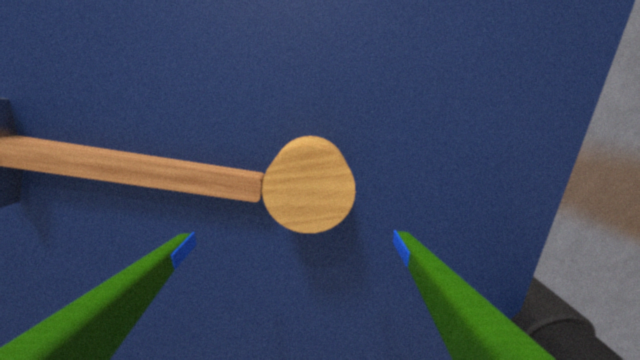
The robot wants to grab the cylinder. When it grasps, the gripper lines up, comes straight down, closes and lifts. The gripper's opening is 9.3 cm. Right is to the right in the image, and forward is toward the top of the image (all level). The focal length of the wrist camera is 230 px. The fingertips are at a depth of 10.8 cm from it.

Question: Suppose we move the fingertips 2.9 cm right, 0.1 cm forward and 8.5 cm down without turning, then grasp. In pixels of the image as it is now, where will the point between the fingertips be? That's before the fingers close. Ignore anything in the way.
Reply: (339, 179)

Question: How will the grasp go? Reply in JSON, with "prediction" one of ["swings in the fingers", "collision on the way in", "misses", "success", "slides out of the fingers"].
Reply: {"prediction": "collision on the way in"}

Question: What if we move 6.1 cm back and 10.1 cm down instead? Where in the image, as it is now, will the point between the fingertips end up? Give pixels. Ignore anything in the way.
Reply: (306, 235)

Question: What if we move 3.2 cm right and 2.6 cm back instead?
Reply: (360, 281)

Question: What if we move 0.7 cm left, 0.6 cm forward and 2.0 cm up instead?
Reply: (271, 252)

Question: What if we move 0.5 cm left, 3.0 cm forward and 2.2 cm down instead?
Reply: (288, 164)
